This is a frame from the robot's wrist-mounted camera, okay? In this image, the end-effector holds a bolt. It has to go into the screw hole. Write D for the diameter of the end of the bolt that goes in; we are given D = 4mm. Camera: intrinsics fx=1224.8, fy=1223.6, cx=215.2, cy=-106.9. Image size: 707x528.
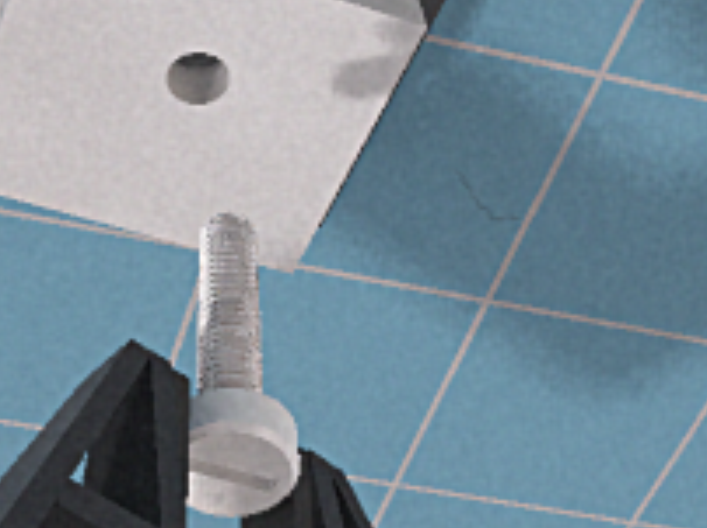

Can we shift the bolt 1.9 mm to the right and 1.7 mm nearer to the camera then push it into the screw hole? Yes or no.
No. That move goes the wrong way. Move the bolt 1.9 mm to the left and 1.7 mm nearer to the camera. Then guide it straight in.
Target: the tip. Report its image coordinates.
[228, 232]
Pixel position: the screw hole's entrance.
[198, 78]
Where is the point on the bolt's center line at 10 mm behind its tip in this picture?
[229, 343]
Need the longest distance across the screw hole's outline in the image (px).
64
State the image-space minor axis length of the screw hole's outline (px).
52
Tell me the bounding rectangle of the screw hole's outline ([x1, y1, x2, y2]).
[166, 52, 230, 104]
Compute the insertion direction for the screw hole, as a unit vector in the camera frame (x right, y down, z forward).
[-0.02, -0.46, 0.89]
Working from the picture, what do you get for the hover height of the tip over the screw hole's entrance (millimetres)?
15.8
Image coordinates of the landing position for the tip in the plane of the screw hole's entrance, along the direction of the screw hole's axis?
[221, 95]
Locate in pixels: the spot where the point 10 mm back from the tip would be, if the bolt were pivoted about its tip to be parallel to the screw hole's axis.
[233, 346]
